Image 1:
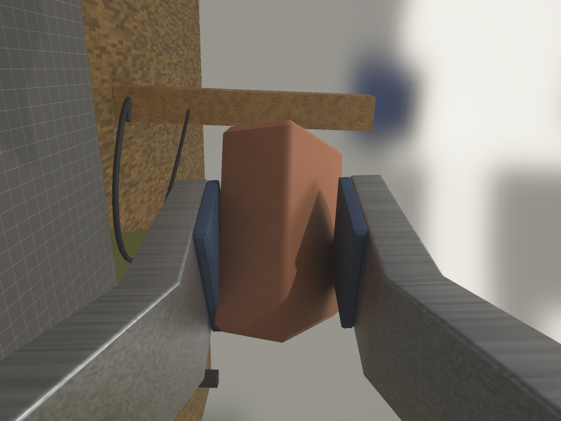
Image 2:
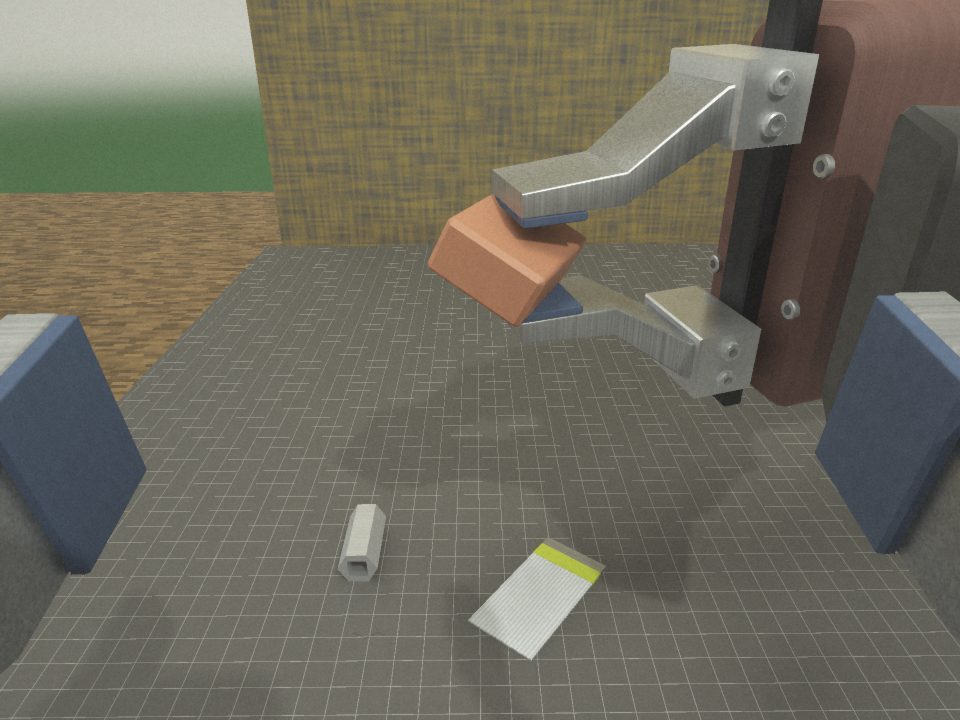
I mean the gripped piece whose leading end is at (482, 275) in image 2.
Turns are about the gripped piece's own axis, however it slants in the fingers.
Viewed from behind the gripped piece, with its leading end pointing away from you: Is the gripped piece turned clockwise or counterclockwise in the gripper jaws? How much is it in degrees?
Counterclockwise, 28°
